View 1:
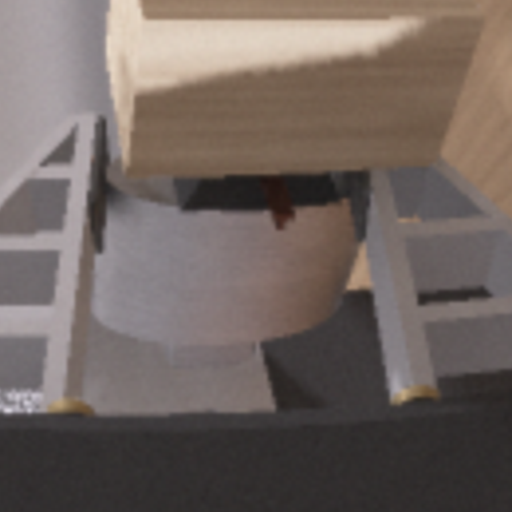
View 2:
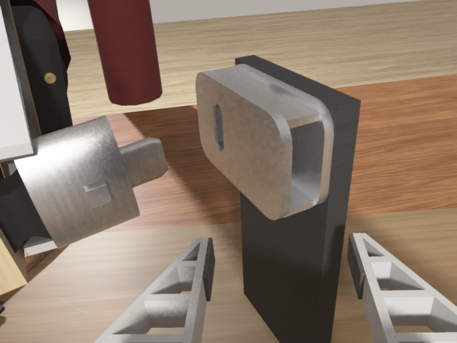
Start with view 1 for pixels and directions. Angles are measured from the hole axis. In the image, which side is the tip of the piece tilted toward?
Left
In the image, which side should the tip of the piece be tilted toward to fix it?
Right
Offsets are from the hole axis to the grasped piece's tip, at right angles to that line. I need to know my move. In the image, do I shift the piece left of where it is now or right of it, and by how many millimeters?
Left of it, 5 mm
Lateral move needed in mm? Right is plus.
-5 mm
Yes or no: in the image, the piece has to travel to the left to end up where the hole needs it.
Yes
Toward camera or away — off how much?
1 mm away from the camera.
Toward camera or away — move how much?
1 mm toward the camera.
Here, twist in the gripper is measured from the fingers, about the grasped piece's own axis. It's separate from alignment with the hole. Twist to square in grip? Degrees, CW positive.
+9°
